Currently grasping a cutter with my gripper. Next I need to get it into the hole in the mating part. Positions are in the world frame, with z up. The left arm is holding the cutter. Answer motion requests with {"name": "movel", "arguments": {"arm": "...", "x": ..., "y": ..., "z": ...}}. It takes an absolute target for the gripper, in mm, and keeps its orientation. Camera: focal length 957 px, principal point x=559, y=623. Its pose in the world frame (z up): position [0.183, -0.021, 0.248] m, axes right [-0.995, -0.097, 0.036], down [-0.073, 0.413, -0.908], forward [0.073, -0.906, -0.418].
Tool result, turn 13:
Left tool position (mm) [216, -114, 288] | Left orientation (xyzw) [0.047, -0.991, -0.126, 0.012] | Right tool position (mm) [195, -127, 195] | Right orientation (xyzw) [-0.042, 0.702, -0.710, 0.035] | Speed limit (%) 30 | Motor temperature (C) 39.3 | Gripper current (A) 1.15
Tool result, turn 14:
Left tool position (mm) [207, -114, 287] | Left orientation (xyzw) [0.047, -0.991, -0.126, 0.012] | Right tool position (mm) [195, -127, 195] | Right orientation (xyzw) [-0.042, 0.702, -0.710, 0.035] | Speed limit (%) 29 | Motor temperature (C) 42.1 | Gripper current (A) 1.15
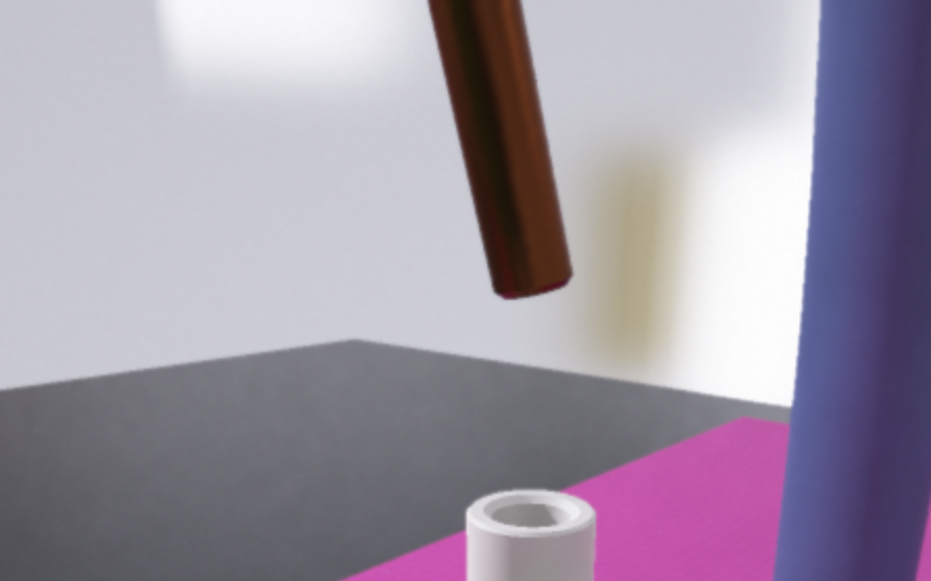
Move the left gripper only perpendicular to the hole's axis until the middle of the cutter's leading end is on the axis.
{"name": "movel", "arguments": {"arm": "left", "x": 208, "y": -118, "z": 287}}
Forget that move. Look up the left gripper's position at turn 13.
[216, -114, 288]
